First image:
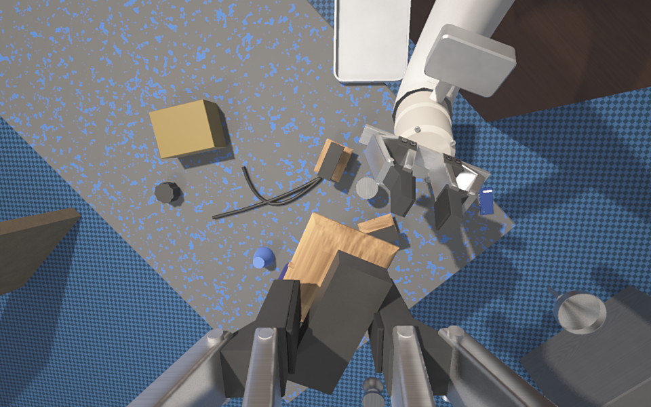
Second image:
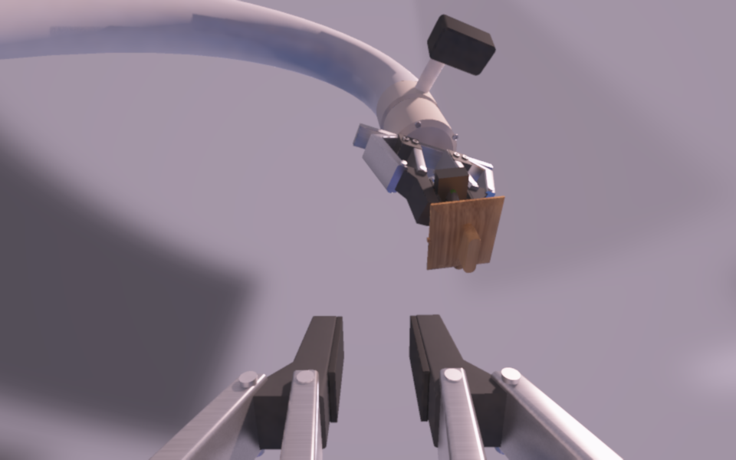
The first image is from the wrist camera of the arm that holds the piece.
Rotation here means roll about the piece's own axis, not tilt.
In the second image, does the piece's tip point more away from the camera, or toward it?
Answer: toward
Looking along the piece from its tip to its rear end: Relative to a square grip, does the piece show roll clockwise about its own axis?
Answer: no
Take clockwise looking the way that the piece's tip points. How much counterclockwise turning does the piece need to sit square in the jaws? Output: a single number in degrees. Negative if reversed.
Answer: 24
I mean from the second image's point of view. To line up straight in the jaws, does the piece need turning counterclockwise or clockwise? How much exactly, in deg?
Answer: 24° clockwise
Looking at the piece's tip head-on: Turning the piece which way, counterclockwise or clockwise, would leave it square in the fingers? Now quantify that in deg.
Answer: 24° clockwise
